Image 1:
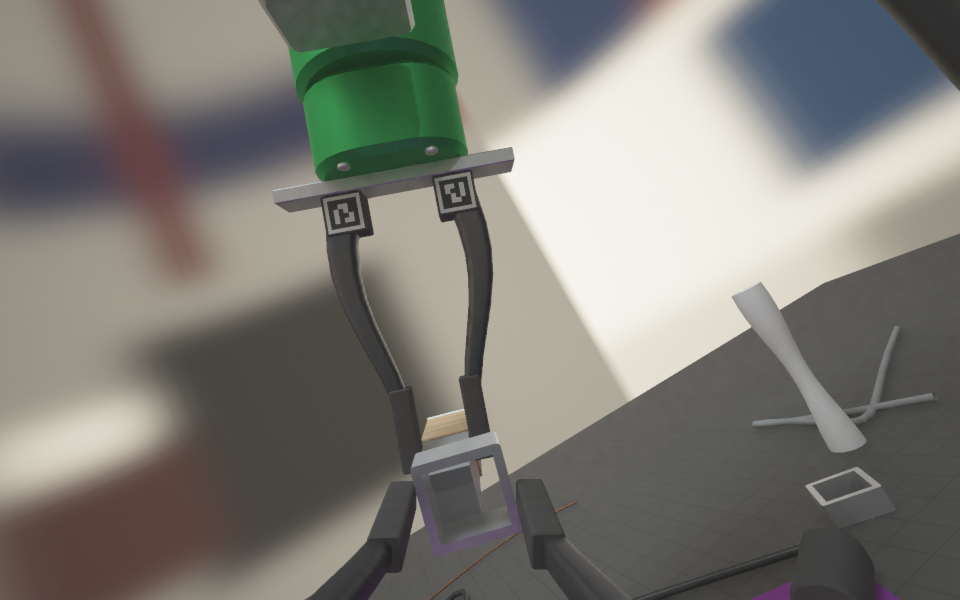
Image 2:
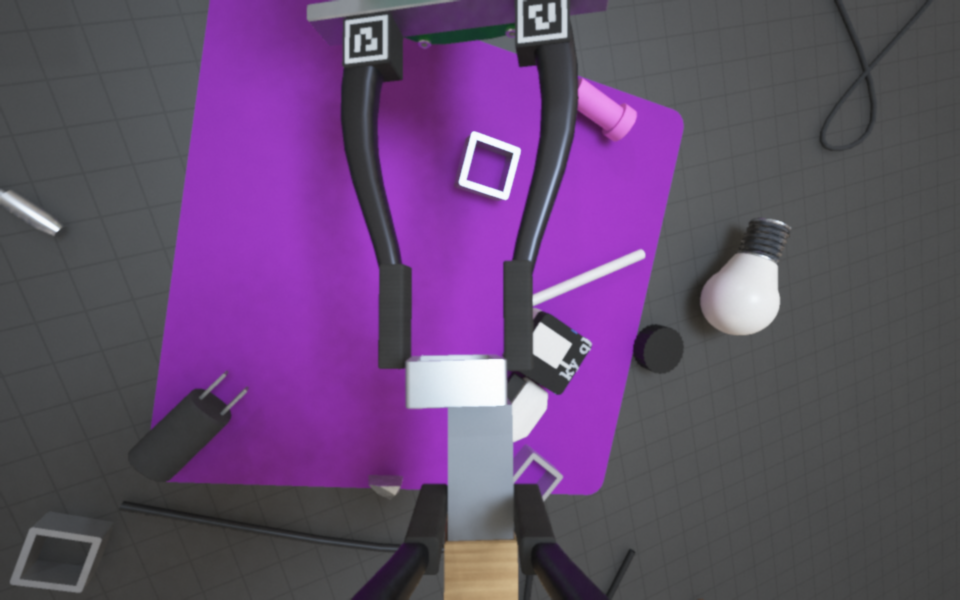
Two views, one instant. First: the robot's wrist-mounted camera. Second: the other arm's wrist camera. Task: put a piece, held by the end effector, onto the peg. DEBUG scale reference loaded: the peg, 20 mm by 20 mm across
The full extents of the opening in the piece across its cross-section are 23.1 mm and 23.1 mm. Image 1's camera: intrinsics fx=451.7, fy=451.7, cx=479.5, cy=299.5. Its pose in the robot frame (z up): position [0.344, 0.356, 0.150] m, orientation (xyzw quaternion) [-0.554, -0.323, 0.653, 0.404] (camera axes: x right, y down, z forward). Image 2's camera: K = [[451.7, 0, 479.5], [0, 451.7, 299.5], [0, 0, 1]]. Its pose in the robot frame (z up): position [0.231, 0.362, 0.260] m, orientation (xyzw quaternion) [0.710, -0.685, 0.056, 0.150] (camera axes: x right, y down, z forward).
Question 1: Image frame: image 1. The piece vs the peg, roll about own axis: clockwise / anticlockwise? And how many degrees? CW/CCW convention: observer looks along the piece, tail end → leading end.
anticlockwise, 1.4 degrees

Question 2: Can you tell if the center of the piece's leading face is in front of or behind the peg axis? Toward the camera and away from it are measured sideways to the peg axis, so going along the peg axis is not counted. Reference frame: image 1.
in front

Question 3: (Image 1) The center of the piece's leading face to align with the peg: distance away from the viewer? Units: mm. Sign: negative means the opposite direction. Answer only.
+6.6

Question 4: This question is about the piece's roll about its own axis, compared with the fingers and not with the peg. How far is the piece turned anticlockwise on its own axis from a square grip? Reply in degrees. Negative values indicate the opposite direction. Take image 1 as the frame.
+15.0

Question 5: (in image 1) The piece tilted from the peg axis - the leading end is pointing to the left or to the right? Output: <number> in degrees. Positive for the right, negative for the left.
-0.7

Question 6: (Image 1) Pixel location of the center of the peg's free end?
(448, 500)

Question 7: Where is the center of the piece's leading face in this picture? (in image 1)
(466, 482)

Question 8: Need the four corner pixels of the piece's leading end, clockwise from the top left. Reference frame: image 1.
(413, 453), (496, 430), (518, 511), (436, 535)

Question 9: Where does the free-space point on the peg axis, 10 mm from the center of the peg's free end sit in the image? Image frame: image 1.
(447, 514)

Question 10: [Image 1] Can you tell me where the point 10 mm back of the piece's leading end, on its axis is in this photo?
(466, 495)

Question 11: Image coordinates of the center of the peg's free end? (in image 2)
(478, 400)

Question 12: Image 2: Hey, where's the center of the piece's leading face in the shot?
(455, 399)

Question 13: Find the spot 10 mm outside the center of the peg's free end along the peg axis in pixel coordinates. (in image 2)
(478, 369)

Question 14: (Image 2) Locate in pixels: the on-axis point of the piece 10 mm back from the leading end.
(455, 367)

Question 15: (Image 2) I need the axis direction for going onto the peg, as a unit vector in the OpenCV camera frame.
[0.00, 1.00, -0.06]

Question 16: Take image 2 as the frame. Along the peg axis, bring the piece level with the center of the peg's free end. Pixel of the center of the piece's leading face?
(455, 402)

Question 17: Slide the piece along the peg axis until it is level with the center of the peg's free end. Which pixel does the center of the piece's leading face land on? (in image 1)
(466, 481)
